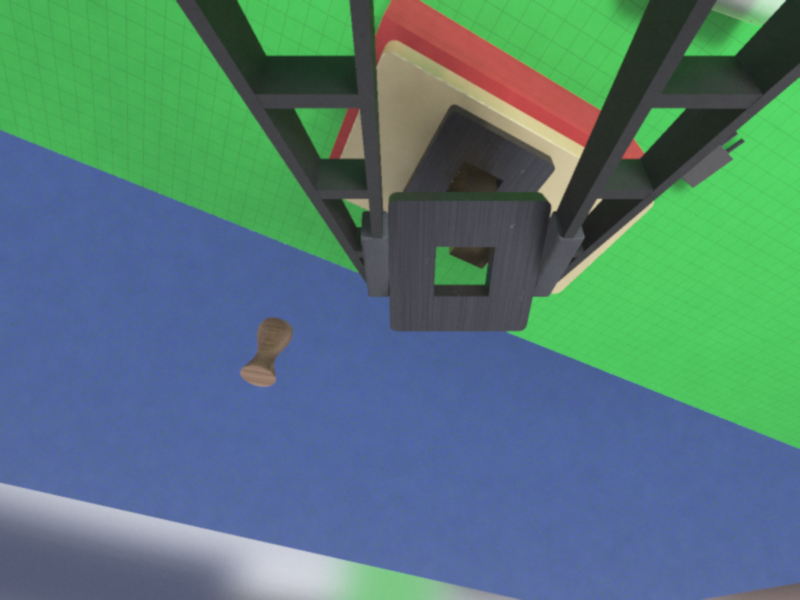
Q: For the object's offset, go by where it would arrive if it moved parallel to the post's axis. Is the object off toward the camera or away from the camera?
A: toward the camera
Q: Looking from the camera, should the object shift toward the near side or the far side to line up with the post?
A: Far side
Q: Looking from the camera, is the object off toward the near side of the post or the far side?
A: Near side
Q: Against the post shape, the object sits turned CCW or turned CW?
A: CCW
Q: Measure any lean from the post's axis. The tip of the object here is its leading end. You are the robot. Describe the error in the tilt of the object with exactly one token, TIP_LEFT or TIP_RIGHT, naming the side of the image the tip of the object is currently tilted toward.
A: TIP_LEFT
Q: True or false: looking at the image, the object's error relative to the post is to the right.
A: False
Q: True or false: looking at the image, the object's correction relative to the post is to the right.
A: True
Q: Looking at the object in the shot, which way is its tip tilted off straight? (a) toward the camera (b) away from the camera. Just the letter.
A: b
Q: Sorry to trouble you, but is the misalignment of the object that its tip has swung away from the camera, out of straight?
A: Yes
